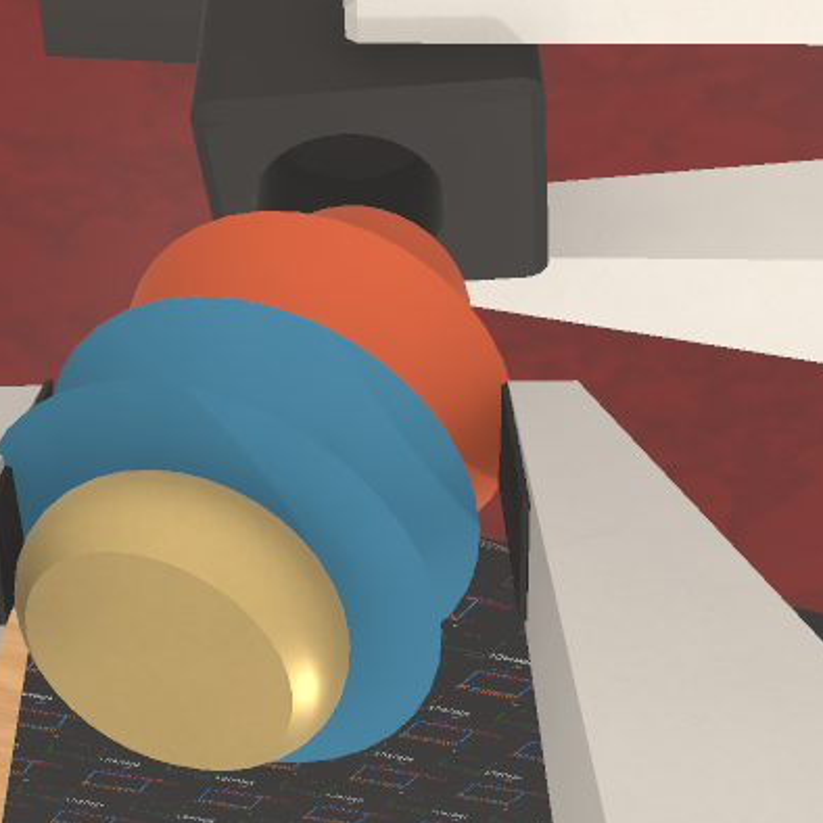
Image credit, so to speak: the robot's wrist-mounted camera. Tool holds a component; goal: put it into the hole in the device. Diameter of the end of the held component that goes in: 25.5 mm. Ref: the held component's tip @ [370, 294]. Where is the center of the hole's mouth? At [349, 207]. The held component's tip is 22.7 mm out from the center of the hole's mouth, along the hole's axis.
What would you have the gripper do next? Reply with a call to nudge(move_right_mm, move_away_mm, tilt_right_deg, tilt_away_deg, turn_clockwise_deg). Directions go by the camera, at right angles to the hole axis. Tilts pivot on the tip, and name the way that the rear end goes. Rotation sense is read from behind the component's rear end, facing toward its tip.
nudge(-2.7, 7.1, 18, 13, 0)
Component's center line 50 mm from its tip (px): [203, 582]
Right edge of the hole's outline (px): [446, 207]
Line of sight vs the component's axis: 38°
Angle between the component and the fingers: 21°
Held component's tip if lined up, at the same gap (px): [348, 334]
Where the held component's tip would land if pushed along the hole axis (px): [370, 167]
